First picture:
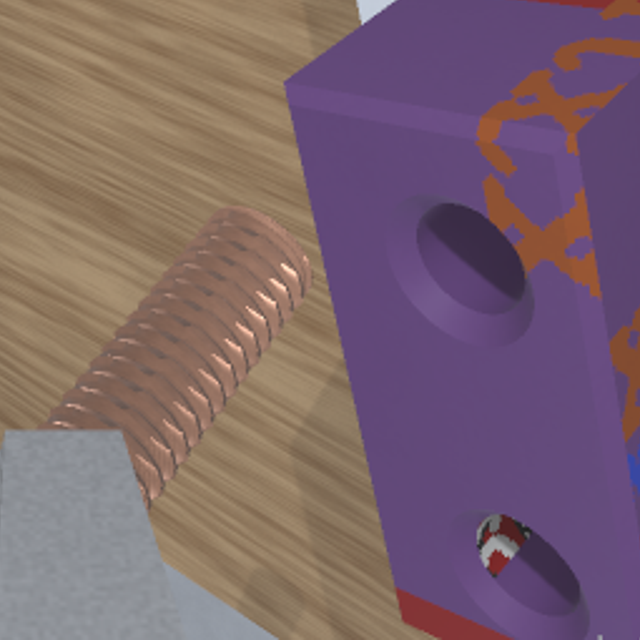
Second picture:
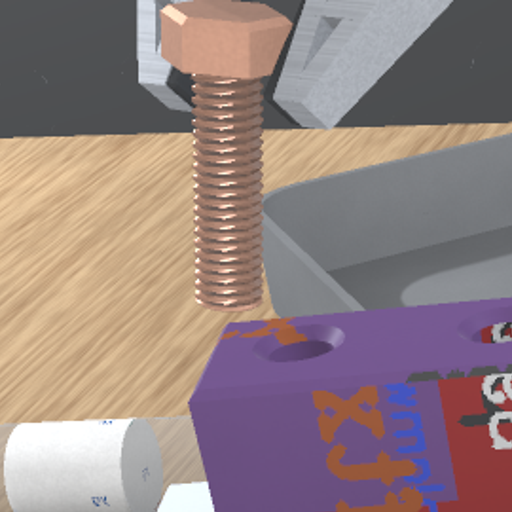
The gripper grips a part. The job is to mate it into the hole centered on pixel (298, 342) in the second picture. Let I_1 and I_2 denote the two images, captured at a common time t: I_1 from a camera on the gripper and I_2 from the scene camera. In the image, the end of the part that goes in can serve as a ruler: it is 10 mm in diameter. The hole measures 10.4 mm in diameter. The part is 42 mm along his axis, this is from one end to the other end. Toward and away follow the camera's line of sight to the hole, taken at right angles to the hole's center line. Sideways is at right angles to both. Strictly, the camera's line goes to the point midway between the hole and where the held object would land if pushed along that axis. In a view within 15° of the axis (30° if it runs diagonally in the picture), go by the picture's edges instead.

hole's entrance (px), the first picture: [457, 271]

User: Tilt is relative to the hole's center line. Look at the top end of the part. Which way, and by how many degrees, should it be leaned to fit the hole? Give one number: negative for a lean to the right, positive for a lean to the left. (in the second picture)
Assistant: +11°

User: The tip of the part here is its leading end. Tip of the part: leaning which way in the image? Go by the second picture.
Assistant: Left
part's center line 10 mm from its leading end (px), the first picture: [193, 339]
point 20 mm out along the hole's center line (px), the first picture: [310, 414]

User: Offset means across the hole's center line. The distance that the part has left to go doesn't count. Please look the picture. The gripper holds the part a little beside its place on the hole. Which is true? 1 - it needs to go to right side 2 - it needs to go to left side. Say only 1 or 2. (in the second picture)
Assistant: 1

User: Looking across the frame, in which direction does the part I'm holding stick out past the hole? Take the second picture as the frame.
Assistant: To the left.
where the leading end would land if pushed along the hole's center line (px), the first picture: [347, 179]
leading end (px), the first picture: [263, 249]
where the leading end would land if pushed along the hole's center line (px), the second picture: [245, 372]

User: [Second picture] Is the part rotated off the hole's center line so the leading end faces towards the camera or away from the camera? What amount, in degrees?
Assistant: 1 degree towards
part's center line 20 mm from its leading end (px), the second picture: [228, 168]

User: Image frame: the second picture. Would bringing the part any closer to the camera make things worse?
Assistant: Yes

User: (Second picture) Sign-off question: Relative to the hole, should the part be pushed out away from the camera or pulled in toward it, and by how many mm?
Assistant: Out away from the camera, 7.9 mm
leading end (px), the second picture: [229, 301]
